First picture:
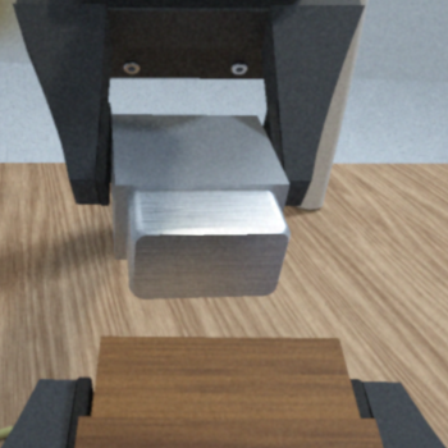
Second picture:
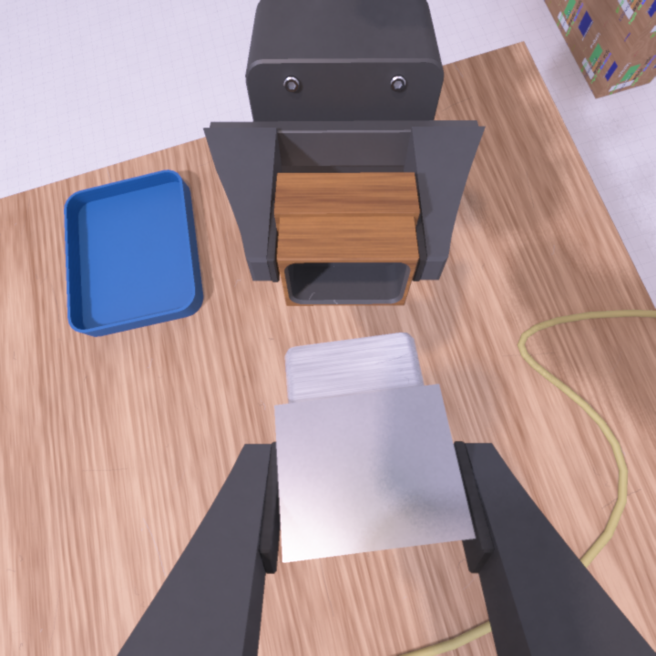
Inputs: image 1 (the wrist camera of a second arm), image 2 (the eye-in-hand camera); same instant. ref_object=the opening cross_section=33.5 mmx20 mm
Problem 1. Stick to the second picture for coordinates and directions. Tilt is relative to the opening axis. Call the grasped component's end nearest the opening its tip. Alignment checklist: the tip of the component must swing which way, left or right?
right
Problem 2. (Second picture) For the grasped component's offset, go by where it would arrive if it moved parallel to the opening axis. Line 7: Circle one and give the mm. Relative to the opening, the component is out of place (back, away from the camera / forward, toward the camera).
Forward, toward the camera, 4 mm
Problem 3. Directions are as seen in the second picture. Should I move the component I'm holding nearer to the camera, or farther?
I should move it farther.
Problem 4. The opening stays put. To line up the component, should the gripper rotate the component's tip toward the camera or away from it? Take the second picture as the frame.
Rotate the tip 3° away from the camera.
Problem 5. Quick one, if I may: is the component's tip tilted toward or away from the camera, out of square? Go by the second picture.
Toward
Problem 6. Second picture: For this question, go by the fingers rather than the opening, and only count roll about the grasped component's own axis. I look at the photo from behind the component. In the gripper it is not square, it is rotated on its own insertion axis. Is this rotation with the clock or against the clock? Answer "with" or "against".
against
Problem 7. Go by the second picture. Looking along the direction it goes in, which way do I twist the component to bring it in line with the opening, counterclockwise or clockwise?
Twist it 4° clockwise.
